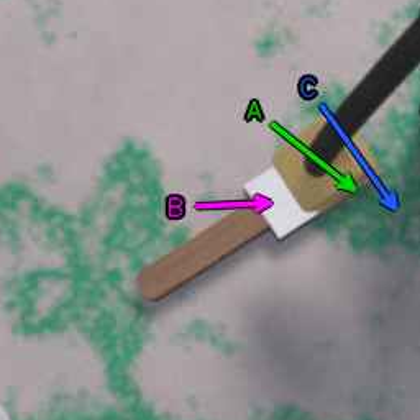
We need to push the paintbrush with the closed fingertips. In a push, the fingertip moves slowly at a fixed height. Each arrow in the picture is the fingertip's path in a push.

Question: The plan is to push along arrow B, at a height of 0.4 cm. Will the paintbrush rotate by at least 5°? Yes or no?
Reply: No
